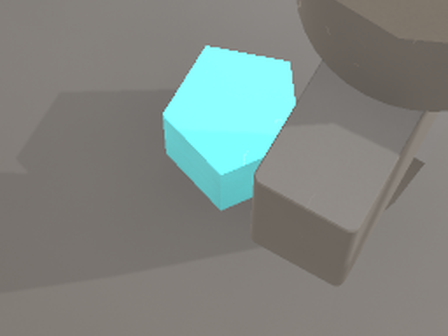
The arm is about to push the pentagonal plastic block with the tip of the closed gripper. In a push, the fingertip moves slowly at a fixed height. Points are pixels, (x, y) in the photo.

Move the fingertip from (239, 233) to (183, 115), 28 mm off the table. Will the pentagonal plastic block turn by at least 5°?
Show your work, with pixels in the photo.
In the photo, it goes mostly up.
The center of mass is at (235, 127). Projected to the push's height, it's at (235, 114).
The push's line passes left of the center of mass.
Pushing up, left of the center of mass, turns it clockwise.
Answer: Yes
